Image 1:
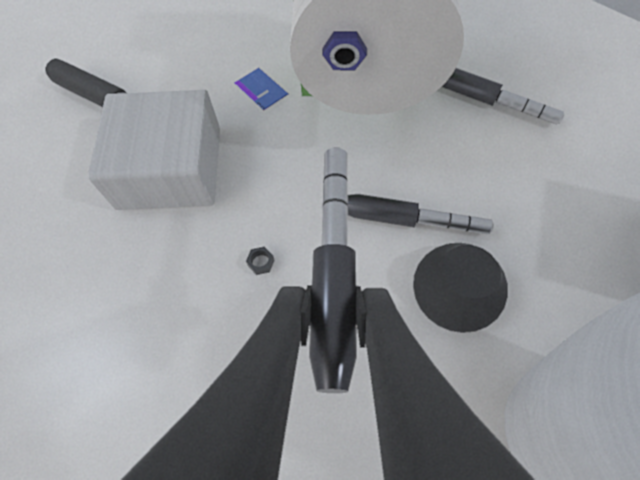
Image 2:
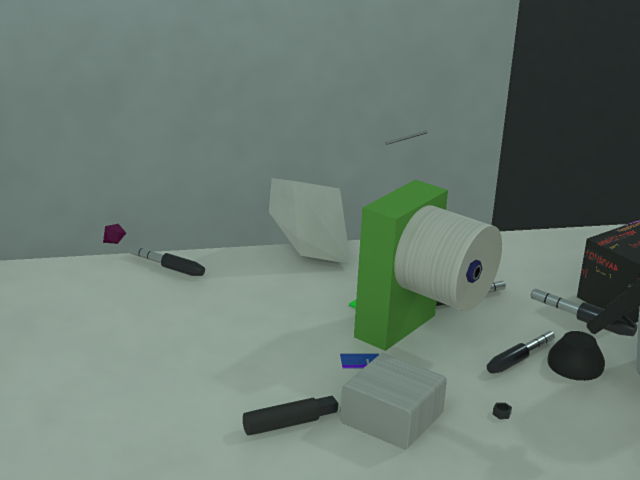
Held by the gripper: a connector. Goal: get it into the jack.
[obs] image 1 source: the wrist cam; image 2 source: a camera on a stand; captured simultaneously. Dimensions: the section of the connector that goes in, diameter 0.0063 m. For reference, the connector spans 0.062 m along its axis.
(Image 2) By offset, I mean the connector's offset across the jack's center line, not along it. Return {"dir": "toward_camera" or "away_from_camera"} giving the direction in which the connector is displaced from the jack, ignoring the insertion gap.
{"dir": "toward_camera"}
